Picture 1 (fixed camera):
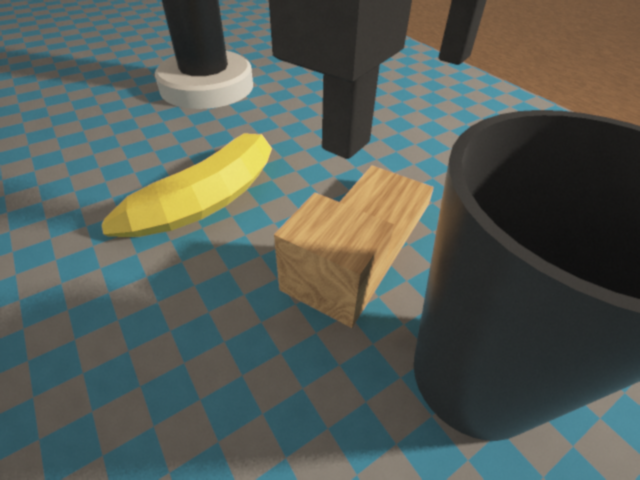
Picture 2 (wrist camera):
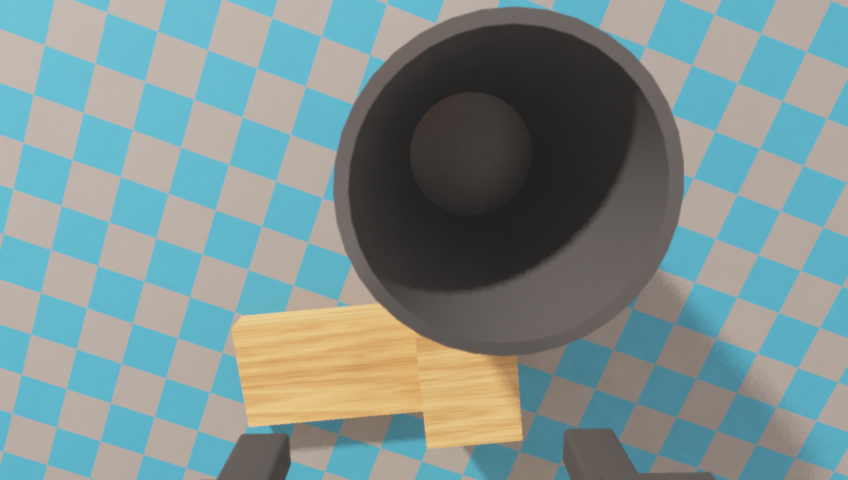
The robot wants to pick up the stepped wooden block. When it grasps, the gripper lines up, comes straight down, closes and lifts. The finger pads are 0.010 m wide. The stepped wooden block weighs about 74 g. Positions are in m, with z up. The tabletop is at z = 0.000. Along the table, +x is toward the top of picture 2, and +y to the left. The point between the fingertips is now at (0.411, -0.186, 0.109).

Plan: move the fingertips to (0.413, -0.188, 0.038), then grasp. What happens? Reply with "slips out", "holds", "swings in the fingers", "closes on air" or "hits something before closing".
holds

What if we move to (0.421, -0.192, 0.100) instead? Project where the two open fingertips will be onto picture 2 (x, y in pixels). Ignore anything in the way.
(316, 397) and (577, 393)

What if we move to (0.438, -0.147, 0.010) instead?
(243, 253) and (414, 251)

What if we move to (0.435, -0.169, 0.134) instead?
(175, 408) and (512, 403)

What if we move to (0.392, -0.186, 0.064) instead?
(322, 424) and (529, 421)
